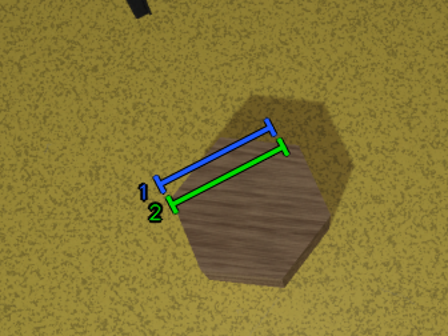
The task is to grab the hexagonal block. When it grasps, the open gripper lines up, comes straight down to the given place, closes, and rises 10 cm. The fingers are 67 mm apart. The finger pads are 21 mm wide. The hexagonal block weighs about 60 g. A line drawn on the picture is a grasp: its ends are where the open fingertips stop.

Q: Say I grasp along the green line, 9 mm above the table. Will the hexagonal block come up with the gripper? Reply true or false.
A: false
